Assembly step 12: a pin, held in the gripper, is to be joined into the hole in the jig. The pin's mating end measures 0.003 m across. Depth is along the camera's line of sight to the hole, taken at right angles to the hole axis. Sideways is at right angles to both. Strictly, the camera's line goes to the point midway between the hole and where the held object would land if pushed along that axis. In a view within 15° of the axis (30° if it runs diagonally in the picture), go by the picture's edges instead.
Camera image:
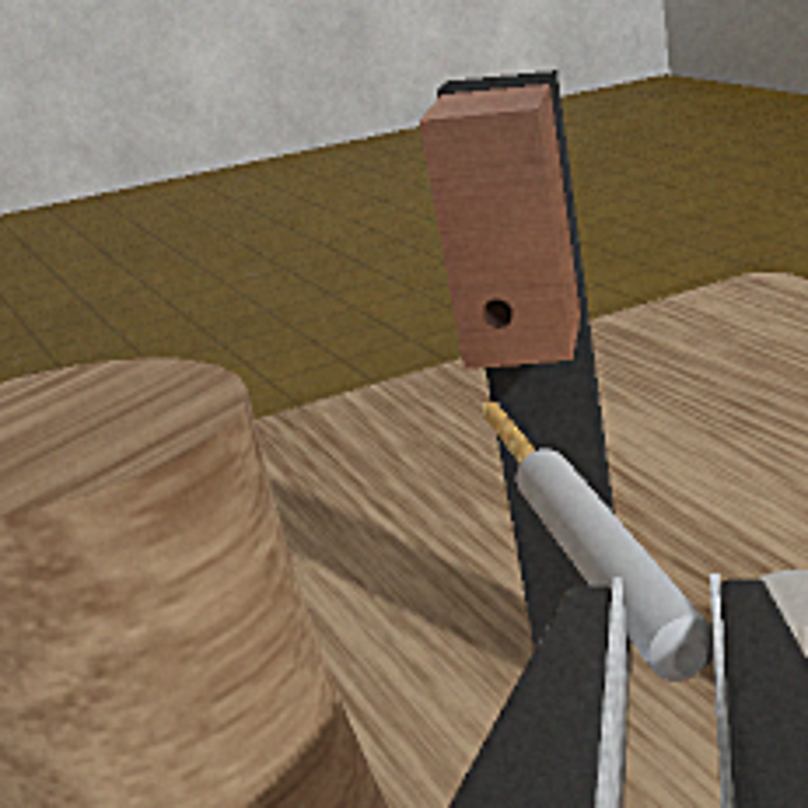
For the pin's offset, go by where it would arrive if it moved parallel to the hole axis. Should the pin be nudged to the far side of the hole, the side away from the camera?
No
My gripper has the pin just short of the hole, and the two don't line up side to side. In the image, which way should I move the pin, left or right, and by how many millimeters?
Left, 3 mm
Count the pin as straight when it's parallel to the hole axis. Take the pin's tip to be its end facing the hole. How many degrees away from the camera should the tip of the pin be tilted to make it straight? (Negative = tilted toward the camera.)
-12°
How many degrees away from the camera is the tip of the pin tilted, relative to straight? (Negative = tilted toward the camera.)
12°
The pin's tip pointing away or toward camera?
away
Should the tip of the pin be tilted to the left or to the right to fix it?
The tip should be tilted to the right.
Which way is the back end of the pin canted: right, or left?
It's canted right.
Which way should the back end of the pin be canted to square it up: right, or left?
It should be canted left.
